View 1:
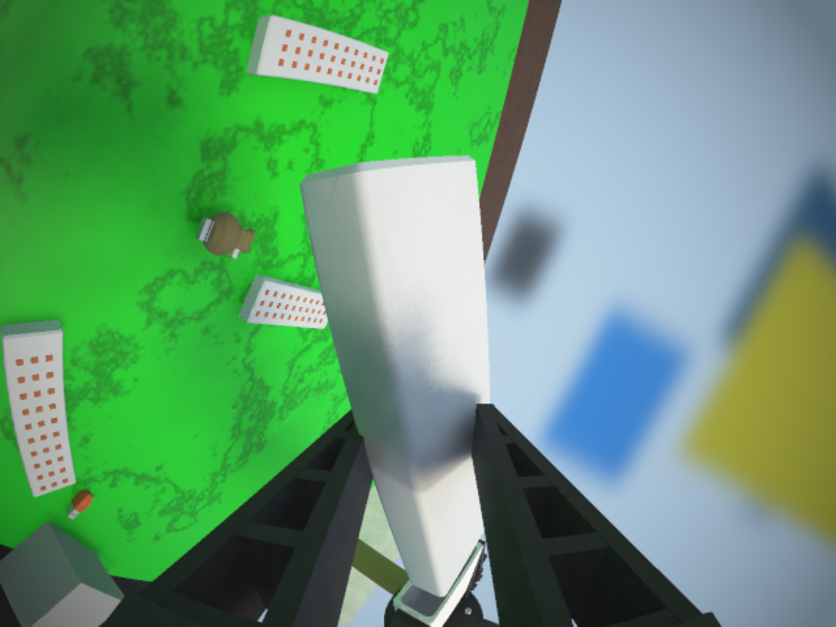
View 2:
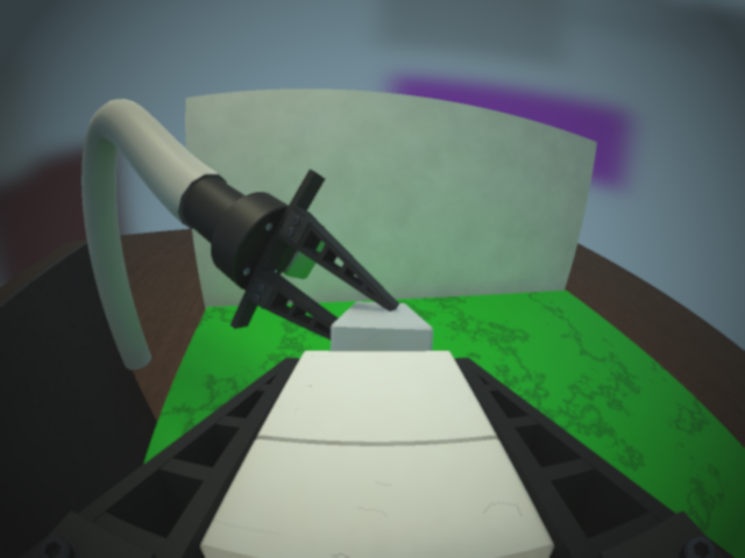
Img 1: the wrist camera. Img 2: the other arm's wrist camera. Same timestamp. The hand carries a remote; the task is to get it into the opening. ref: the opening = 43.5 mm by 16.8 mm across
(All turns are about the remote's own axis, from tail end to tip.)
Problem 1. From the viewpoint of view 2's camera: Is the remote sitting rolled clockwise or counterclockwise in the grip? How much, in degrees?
29° counterclockwise

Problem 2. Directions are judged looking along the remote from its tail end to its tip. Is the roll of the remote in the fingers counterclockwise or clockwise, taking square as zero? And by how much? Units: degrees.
29° clockwise
